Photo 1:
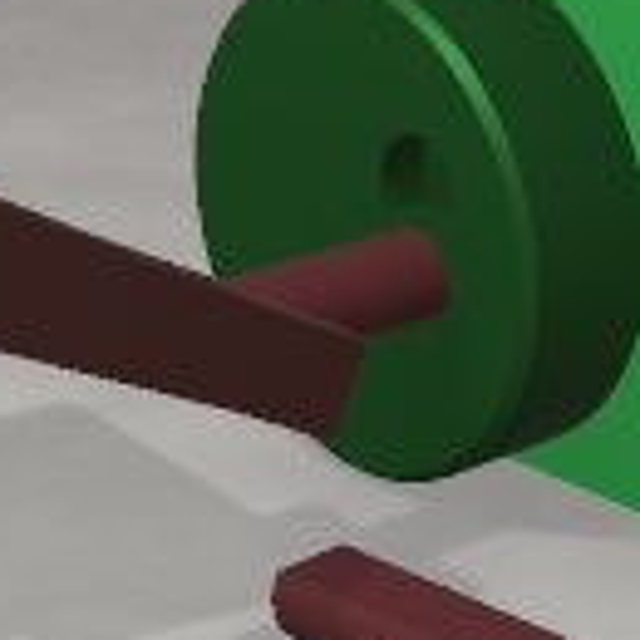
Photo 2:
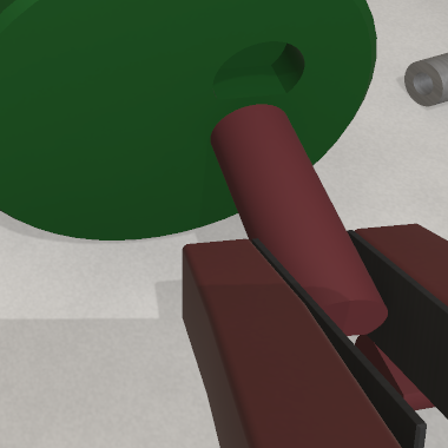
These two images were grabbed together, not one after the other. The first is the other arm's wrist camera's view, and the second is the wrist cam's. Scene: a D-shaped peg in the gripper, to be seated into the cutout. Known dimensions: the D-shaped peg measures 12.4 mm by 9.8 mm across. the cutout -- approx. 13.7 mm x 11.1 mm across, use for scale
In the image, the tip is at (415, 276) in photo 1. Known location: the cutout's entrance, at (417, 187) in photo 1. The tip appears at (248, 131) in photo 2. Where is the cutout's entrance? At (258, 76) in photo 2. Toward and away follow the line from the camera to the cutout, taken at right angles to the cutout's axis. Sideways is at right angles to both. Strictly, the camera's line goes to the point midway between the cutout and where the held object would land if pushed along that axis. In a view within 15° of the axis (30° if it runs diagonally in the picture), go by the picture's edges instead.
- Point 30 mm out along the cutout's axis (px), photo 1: (222, 241)
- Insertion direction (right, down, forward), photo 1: [0.79, -0.18, 0.58]
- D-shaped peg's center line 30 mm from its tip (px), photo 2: (323, 294)
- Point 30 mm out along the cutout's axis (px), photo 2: (342, 240)
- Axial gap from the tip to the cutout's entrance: 1.1 mm
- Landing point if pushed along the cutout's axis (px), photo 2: (246, 126)
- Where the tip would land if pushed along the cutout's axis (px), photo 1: (422, 274)
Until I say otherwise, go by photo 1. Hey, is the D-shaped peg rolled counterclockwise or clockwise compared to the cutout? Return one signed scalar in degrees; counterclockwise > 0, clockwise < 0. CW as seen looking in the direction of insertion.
0.0
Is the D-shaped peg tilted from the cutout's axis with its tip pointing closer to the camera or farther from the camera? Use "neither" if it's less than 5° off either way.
neither
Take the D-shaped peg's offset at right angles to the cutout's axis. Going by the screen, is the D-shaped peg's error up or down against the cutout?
The error is down on the screen.
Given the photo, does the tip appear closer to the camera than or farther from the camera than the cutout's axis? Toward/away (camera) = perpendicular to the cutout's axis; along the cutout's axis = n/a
Farther
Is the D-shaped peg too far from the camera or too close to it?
Too far from the camera, by 3.8 mm.
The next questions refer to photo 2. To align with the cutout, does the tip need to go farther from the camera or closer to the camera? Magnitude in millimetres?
Closer, 10.0 mm
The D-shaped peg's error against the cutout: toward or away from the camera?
Away
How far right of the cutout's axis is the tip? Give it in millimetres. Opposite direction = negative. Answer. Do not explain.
-4.8
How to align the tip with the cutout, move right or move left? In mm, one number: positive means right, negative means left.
4.8
